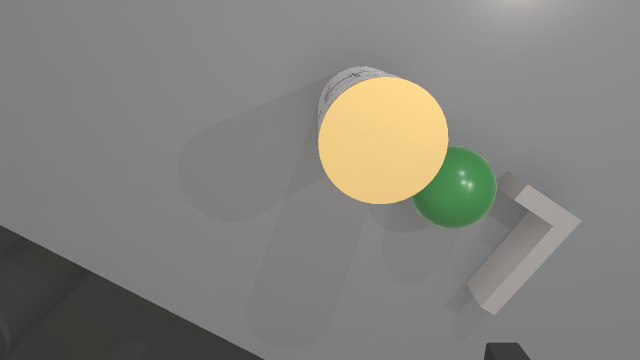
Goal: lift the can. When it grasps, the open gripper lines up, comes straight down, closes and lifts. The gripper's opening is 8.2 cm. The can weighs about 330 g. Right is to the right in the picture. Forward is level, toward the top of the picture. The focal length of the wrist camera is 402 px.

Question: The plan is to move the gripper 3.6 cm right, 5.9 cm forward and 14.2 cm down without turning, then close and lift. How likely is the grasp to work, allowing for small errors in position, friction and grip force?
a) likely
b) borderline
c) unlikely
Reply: c

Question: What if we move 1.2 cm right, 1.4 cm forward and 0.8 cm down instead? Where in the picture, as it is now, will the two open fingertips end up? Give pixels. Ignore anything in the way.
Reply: (203, 288) and (525, 288)

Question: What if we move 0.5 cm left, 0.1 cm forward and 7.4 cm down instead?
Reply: (207, 227) and (402, 227)

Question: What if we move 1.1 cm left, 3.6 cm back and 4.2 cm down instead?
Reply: (178, 355) and (399, 355)

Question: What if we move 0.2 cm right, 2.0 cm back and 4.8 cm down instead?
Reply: (213, 308) and (432, 309)
